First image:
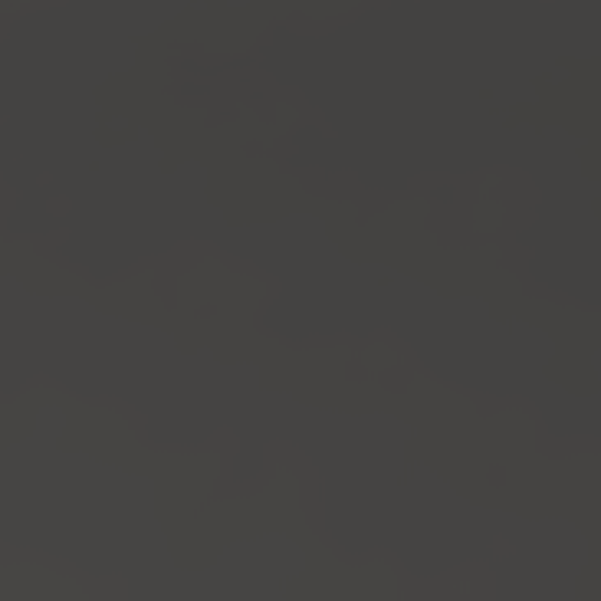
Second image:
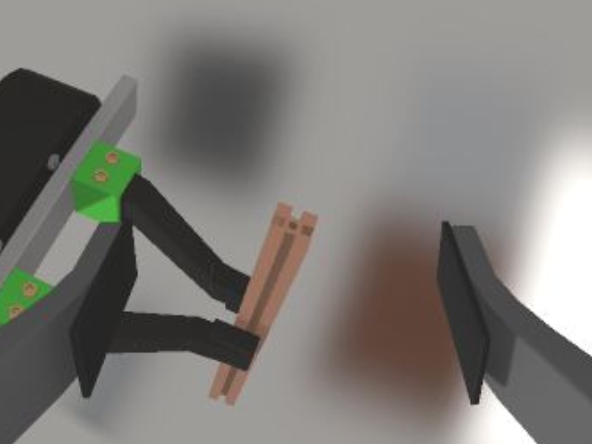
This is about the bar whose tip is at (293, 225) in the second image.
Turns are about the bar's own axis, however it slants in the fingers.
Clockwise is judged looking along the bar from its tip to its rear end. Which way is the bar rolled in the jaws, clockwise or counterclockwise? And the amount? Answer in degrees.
Counterclockwise, 4°
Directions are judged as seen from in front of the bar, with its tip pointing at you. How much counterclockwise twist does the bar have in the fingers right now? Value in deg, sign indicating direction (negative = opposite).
4
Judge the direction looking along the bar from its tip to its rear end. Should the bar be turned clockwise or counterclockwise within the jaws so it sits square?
Clockwise
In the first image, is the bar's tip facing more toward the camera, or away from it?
Away
